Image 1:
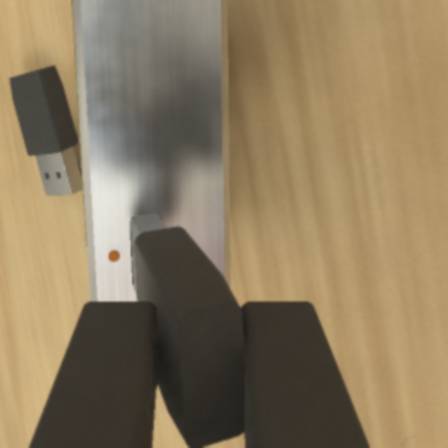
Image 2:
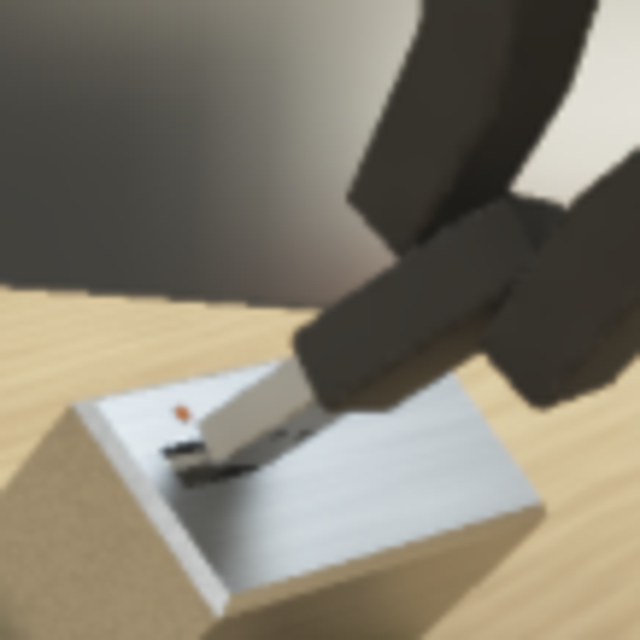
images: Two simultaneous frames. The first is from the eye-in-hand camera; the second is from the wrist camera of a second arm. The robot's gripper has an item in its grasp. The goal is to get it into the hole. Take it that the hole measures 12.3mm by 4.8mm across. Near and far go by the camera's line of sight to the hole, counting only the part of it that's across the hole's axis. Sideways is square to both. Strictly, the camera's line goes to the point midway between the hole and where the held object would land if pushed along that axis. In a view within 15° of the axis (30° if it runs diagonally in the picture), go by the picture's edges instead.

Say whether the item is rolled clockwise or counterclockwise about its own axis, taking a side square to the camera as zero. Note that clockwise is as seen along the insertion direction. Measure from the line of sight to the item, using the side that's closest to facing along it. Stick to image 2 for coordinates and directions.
Clockwise
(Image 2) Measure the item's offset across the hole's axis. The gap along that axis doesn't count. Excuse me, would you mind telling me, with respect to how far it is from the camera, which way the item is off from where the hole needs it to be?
Too far from the camera
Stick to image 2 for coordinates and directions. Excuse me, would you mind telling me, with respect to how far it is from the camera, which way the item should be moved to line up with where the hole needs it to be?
Nearer the camera
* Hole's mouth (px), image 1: [144, 252]
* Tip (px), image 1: [145, 250]
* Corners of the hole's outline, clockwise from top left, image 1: [129, 220], [157, 218], [159, 283], [132, 286]
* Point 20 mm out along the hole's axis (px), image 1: [149, 345]
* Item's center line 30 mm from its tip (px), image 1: [200, 350]
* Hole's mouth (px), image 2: [211, 458]
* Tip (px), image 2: [232, 444]
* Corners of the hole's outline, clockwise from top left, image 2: [157, 448], [236, 429], [264, 469], [185, 489]
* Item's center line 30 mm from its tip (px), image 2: [507, 264]
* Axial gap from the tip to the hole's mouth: 1.8 mm
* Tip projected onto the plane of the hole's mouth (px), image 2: [221, 456]
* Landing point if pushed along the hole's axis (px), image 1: [144, 244]
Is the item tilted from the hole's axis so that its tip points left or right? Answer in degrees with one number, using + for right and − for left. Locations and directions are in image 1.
-11
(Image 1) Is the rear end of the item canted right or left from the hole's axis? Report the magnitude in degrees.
Right, 11 degrees
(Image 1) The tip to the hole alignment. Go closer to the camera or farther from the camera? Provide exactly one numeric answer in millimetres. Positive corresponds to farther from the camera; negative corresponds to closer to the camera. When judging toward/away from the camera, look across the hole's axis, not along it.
1.5
